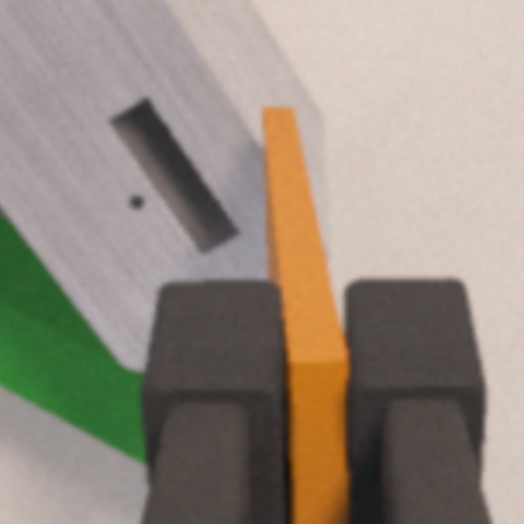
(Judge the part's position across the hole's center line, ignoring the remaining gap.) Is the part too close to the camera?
Yes.
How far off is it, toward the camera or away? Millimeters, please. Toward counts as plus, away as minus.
+4 mm
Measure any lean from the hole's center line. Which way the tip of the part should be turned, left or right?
It should be turned to the right.
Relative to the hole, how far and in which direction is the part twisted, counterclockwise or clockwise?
It's twisted 30° clockwise.
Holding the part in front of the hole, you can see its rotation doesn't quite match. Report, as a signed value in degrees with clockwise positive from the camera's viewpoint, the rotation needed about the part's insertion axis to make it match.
-30 degrees
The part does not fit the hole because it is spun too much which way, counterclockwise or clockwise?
clockwise
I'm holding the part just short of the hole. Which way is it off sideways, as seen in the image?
Right.
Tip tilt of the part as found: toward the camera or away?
As found, the tip is tilted 9° away from the camera.
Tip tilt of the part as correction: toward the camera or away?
As correction, the tip should be tilted 9° toward the camera.
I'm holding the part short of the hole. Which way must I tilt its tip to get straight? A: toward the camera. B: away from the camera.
A
